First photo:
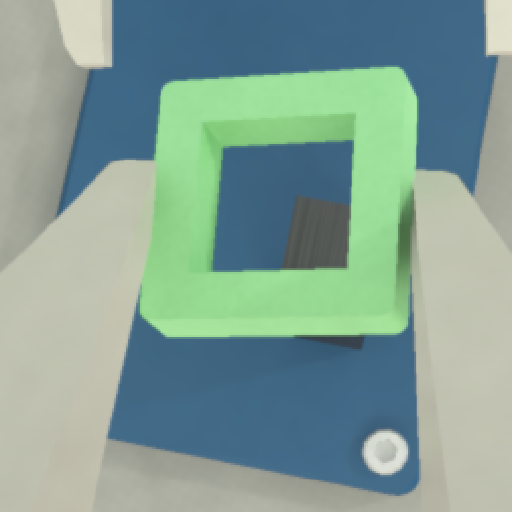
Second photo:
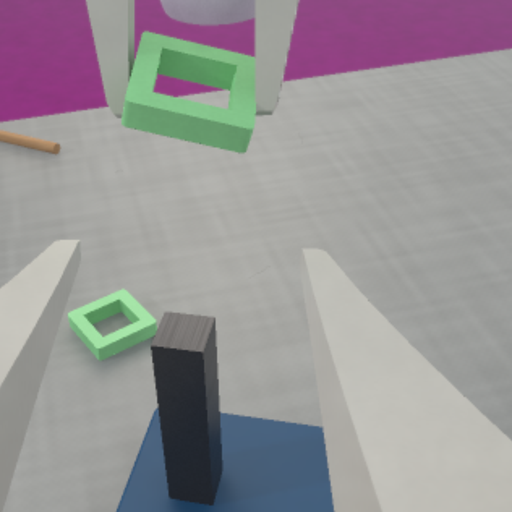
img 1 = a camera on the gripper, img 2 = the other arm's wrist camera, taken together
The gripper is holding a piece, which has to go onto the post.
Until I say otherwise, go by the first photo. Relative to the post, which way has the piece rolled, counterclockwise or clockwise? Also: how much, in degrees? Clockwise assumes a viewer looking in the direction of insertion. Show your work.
Across its leading end, its midline runs from [172, 220] to [413, 210]
Matched to the post, that would run from [175, 202] to [411, 229]
So it's rolled about 9° counterclockwise
So: Counterclockwise, 9 degrees
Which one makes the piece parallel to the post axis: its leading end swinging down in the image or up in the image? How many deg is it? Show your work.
Leading end at [290, 215]
10 mm back along its center line: [252, 167]
If it were straight, that would be at [287, 189]
The difference has a component of 23.7 px up in the image
At about 13.44 px/mm, that's 23.7 / 13.44 = 1.8 mm
Its top leans asin(1.8 / 10) = 10° that way, so its leading end points down in the image
So: Up, 10 degrees
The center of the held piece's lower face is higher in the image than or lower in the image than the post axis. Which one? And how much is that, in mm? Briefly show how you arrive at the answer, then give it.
Leading end at [290, 215], post at [334, 250]
Gap along the axis ≈ 44.7 mm
Pushed straight on, it lands at [300, 293]
Its miss has a component of 43.5 px down in the image
Scale that way ≈ 9.17 px/mm
Offset = 43.5 / 9.17 = 4.7 mm
So: Lower, 4.7 mm
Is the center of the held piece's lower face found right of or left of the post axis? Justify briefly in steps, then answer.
Leading end at [290, 215], post at [334, 250]
Gap along the axis ≈ 44.7 mm
Pushed straight on, it lands at [300, 293]
Its miss has a component of 34.1 px left
Scale that way ≈ 9.28 px/mm
Offset = 34.1 / 9.28 = 3.7 mm
So: Left
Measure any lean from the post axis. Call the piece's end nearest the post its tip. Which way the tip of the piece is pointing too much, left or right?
It points too much to the right.
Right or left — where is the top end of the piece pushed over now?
It is pushed over to the left.
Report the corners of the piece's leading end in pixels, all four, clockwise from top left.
[183, 107], [419, 93], [408, 334], [161, 338]
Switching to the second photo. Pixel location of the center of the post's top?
[183, 331]
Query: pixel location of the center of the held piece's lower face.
[190, 103]
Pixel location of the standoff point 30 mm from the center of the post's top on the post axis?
[172, 197]
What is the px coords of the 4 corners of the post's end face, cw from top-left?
[164, 311], [215, 317], [203, 352], [150, 345]
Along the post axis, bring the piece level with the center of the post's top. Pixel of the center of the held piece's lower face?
[203, 315]
